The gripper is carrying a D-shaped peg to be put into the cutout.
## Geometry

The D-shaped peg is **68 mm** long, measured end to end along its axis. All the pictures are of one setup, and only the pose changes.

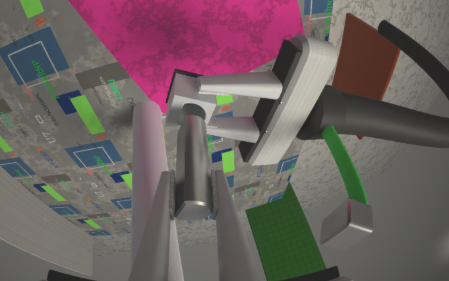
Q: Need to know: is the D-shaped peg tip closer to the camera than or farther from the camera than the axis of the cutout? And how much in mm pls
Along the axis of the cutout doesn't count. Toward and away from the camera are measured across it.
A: 0 mm
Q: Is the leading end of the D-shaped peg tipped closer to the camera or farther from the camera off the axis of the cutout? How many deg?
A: 0°
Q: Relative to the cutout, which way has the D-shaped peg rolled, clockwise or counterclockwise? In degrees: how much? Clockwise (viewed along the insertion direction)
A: 2° clockwise

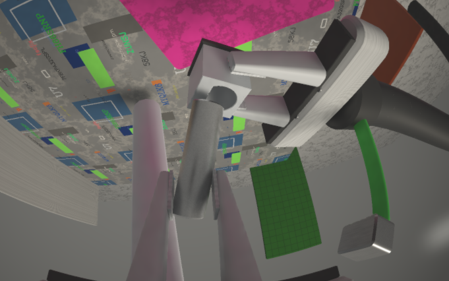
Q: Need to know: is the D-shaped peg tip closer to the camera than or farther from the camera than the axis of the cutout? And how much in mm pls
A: 1 mm closer
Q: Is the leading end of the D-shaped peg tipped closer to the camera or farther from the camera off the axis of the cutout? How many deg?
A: 23° closer
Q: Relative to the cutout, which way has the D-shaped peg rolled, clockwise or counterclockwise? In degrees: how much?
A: 22° counterclockwise

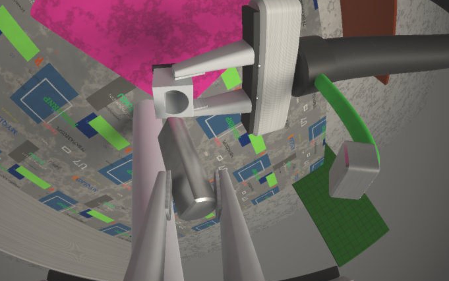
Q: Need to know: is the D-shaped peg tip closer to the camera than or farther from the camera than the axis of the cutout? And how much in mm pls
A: 2 mm farther
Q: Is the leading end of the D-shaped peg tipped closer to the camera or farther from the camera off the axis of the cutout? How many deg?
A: 1° farther
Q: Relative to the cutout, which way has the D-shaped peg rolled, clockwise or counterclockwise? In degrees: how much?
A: 27° clockwise

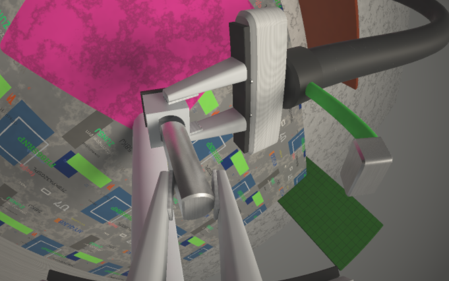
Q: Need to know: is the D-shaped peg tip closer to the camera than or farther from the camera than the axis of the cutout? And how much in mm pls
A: 0 mm
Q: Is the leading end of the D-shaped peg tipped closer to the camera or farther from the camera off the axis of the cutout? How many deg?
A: 0°
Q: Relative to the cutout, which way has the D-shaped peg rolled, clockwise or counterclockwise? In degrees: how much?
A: 0°

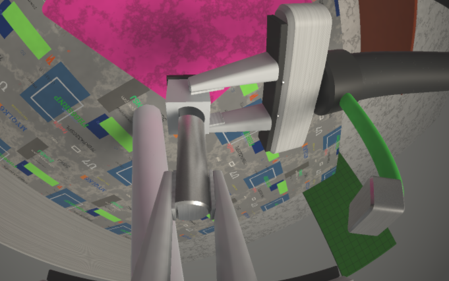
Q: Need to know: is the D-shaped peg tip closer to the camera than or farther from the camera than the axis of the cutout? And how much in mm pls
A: 0 mm
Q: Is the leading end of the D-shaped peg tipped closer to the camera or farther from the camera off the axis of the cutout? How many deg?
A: 0°
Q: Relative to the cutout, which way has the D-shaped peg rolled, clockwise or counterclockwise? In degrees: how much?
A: 0°
